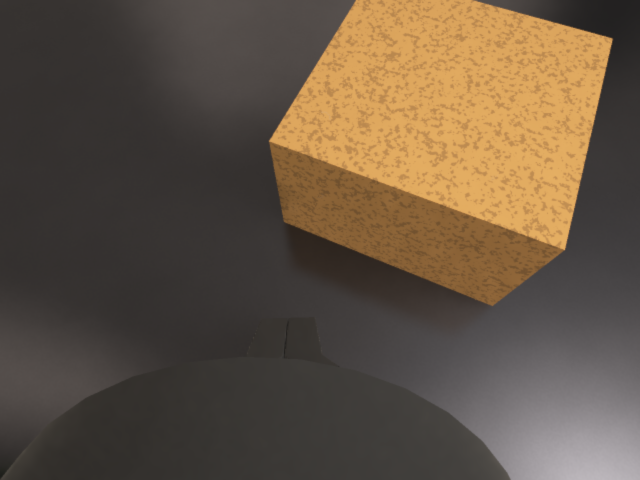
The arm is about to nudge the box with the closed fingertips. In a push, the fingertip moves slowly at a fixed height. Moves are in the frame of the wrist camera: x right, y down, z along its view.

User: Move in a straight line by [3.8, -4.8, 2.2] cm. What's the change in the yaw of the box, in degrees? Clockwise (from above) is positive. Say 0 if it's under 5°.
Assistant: 0
